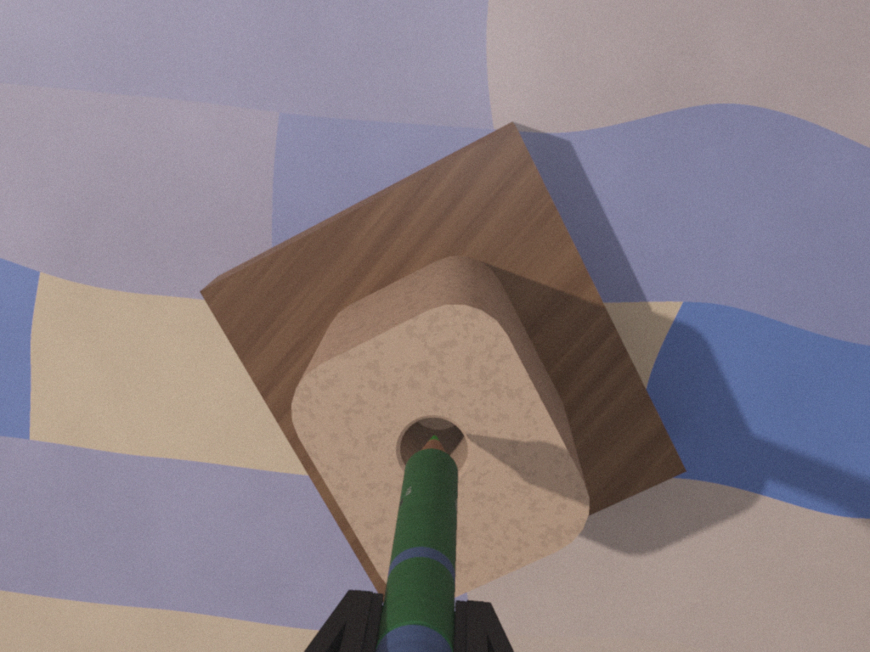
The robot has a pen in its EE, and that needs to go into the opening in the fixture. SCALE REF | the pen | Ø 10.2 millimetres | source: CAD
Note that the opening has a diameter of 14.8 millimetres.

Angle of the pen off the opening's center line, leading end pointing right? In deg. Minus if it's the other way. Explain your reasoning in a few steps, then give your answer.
Leading end at (434,437)
50 mm back along its center line: (423,552)
If it were straight, that would be at (423,552)
The difference has a component of 0.0 px right
At about 6.31 px/mm, that's 0.0 / 6.31 = 0.0 mm
Its tail end leans asin(0.0 / 50) = 0° that way
Answer: 0
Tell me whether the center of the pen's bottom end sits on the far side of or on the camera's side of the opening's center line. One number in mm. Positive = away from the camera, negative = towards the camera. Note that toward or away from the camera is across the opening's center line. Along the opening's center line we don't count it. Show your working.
Leading end at (434,437), opening at (433,450)
Gap along the axis ≈ 8.4 mm
Pushed straight in, it lands at (435,423)
Its miss has a component of 27.3 px towards the camera
Scale that way ≈ 4.34 px/mm
Offset = 27.3 / 4.34 = 6.3 mm
Answer: -6.3
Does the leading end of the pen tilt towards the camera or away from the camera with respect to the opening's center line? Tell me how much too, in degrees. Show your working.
Leading end at (434,437)
50 mm back along its center line: (423,552)
If it were straight, that would be at (423,552)
The difference has a component of 0.0 px towards the camera
At about 5.73 px/mm, that's 0.0 / 5.73 = 0.0 mm
Its tail end leans asin(0.0 / 50) = 0° that way
Answer: 0 degrees
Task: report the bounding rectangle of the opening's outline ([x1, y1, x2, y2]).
[399, 418, 467, 482]
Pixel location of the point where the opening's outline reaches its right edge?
(467,454)
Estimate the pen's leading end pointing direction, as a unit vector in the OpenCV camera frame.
[0.03, -0.25, 0.97]
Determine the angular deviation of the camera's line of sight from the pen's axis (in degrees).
21
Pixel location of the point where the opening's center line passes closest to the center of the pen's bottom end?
(432,466)
